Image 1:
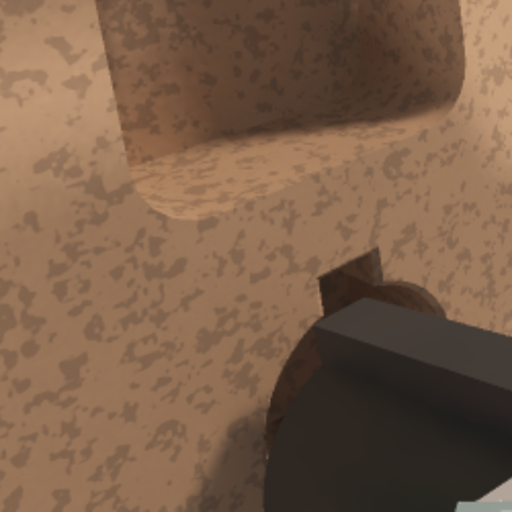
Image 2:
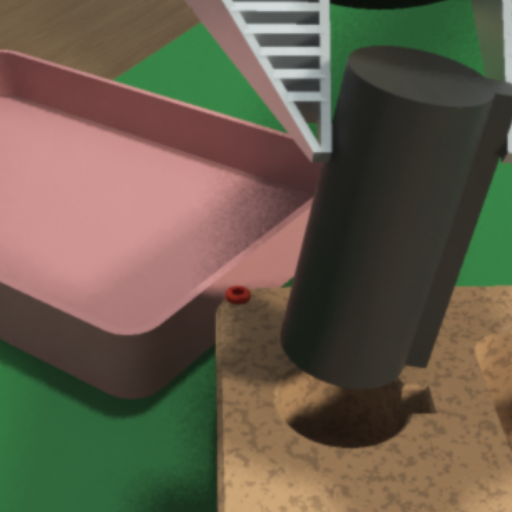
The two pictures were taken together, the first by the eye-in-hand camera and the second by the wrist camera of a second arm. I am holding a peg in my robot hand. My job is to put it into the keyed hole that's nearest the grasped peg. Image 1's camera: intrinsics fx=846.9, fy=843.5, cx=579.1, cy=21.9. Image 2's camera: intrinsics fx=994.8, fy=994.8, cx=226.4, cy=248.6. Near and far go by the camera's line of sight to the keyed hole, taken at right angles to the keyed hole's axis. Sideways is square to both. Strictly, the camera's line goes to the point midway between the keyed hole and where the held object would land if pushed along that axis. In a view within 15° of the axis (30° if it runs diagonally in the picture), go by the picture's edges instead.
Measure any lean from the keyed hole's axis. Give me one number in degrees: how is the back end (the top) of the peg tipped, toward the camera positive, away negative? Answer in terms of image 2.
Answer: -2°
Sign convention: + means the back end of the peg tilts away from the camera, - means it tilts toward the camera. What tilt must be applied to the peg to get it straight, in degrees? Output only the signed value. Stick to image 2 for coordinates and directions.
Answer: -2
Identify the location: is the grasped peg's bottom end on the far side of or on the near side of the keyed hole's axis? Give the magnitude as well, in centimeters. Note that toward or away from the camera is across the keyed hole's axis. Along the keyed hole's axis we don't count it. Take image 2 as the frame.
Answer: far side, 0.60 cm
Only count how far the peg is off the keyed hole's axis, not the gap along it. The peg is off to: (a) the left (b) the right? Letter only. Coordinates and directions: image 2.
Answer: a
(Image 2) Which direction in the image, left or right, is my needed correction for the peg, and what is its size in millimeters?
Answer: Right, 1.1 mm
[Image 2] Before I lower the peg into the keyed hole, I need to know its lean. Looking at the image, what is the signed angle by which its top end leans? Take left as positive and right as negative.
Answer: -9°
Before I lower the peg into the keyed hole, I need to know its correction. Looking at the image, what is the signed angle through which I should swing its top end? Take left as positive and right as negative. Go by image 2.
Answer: 9°
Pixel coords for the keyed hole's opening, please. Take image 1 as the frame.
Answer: (367, 394)
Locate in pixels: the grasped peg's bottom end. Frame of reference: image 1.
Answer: (372, 452)
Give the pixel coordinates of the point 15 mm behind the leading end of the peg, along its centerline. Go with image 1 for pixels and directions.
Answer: (454, 492)
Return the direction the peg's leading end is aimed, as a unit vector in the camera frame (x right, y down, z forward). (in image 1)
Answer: [-0.74, 0.06, 0.66]
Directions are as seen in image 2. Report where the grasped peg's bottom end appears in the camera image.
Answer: (342, 347)
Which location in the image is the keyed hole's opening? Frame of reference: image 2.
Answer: (343, 399)
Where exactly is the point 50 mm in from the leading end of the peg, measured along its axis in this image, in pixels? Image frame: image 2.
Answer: (403, 135)
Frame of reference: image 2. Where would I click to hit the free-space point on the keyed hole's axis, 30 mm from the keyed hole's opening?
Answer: (353, 282)
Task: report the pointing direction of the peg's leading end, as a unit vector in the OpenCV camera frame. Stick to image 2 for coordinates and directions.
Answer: [-0.17, 0.84, 0.52]
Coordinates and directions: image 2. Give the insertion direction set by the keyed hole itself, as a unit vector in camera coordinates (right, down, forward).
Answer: [0.00, 0.84, 0.54]
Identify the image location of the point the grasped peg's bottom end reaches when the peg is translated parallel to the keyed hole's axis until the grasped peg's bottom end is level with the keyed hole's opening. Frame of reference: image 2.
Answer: (339, 380)
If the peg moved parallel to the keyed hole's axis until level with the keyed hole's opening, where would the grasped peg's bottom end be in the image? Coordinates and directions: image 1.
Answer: (326, 421)
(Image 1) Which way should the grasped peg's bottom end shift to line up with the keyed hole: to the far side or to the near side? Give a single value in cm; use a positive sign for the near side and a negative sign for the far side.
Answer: -0.35
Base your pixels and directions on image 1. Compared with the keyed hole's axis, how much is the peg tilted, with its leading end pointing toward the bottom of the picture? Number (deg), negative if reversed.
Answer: 5
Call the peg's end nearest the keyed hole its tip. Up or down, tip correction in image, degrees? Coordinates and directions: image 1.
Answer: Up 5°
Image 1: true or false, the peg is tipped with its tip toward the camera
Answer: false
